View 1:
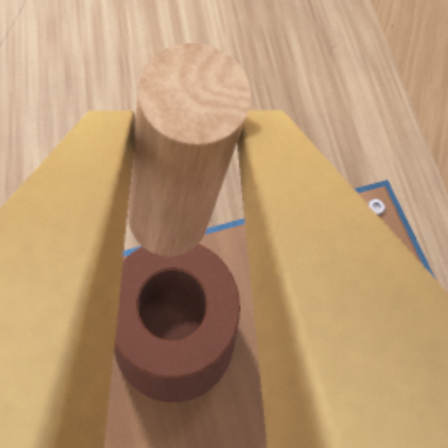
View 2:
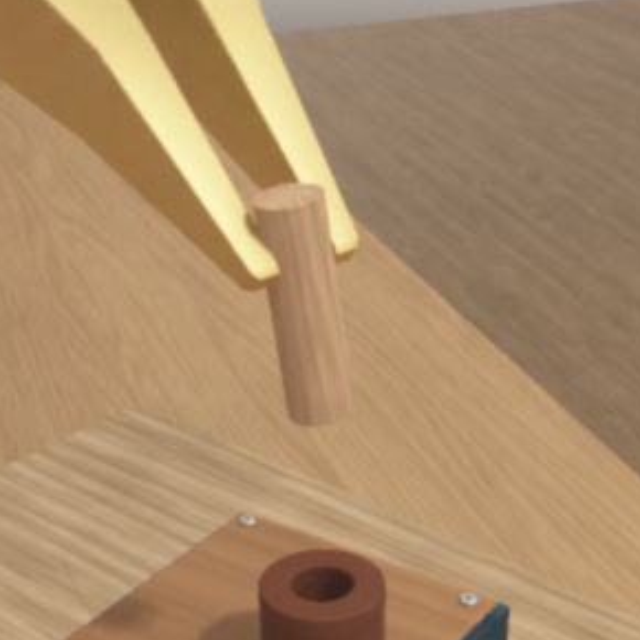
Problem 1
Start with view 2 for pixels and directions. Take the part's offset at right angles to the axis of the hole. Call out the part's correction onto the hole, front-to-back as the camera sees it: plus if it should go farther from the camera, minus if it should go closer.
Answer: +0.9 mm
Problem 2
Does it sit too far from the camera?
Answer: No.
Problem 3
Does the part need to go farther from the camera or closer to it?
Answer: Farther from the camera, by 0.9 mm.
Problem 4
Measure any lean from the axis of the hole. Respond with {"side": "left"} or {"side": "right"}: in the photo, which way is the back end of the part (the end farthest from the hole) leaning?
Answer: {"side": "left"}
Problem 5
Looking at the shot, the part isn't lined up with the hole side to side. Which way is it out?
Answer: Right
